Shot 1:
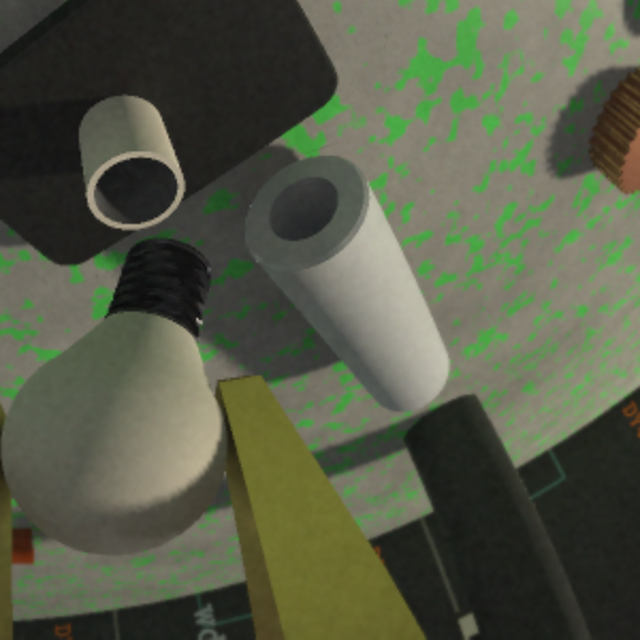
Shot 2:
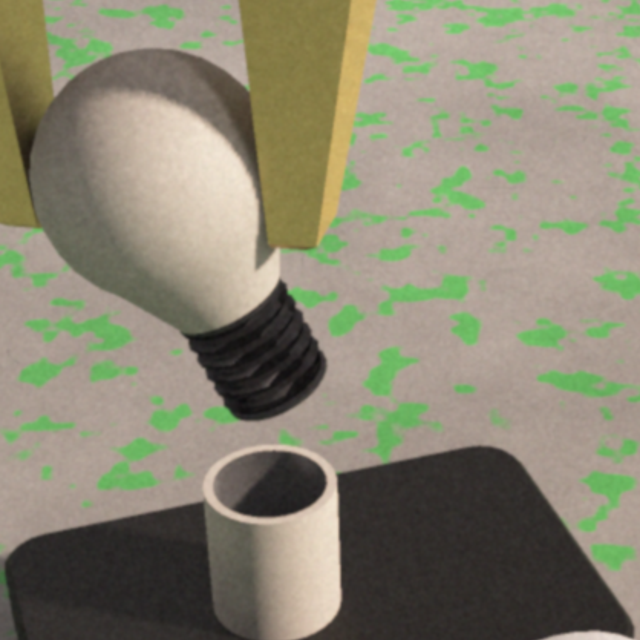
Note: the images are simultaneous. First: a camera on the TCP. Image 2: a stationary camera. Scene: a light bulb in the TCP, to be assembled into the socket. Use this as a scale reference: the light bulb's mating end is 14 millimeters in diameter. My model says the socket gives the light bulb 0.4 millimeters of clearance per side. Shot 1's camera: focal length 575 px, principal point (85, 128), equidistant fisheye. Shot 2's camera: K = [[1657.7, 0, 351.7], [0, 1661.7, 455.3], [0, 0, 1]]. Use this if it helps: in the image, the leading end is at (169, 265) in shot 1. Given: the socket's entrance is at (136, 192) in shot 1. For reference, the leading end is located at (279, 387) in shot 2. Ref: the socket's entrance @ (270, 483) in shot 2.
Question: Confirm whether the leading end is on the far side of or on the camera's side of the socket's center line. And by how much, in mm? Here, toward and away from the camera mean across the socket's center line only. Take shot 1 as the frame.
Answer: 2.6 mm to the far side
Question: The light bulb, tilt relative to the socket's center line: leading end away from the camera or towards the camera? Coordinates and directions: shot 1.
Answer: towards
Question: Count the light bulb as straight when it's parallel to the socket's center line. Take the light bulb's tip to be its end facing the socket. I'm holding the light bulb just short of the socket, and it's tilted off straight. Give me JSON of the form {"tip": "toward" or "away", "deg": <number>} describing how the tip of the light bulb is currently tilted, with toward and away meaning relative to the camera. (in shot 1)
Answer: {"tip": "toward", "deg": 1.8}
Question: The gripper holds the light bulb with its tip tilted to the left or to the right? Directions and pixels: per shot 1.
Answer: The tip is tilted to the right.
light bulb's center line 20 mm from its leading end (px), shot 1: (137, 376)
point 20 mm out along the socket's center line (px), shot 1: (156, 274)
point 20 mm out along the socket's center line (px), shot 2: (261, 351)
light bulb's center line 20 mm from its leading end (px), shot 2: (202, 255)
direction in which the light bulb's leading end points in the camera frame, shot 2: [0.42, 0.74, 0.52]
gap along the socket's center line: 16.5 mm
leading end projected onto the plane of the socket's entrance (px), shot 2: (285, 495)
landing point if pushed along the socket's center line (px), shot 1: (151, 199)
